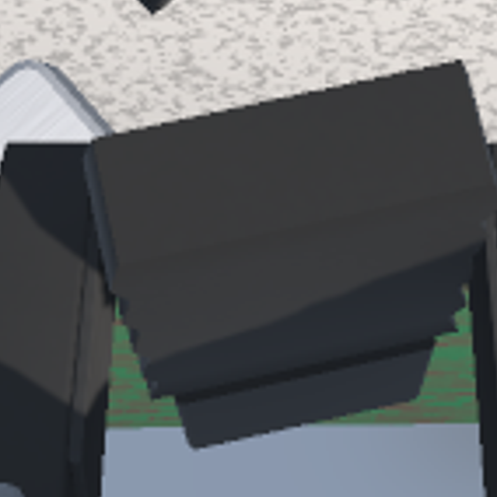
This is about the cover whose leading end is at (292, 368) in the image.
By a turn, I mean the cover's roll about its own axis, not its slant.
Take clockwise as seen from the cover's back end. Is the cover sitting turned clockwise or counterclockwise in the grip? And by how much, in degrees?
Counterclockwise, 13°

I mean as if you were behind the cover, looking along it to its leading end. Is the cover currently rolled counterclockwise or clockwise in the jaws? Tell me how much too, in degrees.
Counterclockwise, 13°

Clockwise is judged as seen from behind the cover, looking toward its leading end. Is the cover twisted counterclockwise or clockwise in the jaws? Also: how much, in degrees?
Counterclockwise, 13°

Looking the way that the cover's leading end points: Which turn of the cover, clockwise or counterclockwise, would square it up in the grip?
Clockwise

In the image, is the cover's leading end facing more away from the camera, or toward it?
Away
